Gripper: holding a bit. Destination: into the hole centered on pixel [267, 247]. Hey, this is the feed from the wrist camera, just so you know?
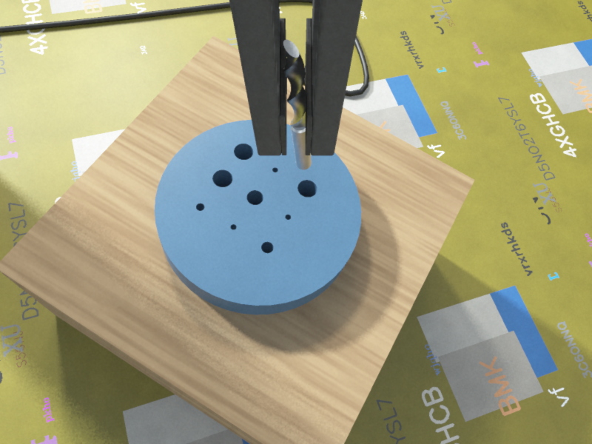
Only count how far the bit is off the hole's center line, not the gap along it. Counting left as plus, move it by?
6 mm
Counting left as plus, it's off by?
-6 mm
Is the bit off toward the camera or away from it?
toward
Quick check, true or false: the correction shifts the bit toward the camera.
False
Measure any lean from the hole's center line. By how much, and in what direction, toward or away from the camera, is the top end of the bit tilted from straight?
10° toward the camera
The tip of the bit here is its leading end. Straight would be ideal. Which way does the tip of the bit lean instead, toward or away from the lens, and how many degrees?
Away from the lens, 10°
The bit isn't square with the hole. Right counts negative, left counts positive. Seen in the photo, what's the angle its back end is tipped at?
8°
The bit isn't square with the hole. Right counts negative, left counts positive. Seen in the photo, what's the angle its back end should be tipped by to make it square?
-8°
